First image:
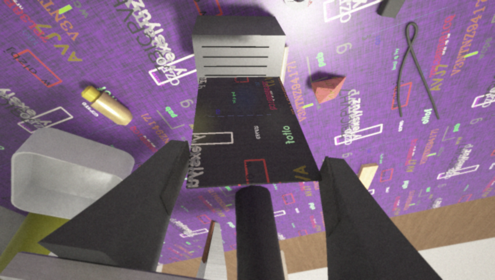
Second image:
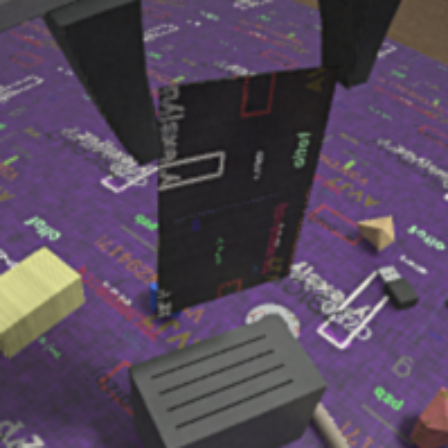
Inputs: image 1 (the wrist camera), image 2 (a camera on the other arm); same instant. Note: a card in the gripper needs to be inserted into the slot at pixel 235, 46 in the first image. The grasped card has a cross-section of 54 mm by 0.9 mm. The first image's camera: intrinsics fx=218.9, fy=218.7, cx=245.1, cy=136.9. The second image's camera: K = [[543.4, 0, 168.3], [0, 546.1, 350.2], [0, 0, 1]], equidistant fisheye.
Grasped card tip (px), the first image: [240, 77]
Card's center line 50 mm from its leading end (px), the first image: [247, 125]
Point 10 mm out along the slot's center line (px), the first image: [236, 52]
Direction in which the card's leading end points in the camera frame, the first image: [-0.09, -0.68, 0.72]
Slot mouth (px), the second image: [210, 356]
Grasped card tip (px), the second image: [225, 295]
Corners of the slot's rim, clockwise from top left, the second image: [152, 376], [262, 335], [263, 337], [154, 378]
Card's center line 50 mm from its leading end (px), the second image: [242, 183]
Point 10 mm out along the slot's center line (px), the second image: [211, 342]
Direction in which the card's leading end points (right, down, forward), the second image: [-0.02, 0.58, 0.81]
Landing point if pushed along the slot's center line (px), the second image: [216, 362]
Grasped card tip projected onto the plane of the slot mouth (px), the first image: [237, 51]
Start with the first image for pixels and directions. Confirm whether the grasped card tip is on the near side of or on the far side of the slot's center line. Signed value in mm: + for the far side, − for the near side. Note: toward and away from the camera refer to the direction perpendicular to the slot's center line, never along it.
3.8
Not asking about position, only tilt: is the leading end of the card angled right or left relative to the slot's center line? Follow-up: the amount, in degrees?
Left, 1.1°
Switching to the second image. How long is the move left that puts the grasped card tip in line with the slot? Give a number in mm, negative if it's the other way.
3.0
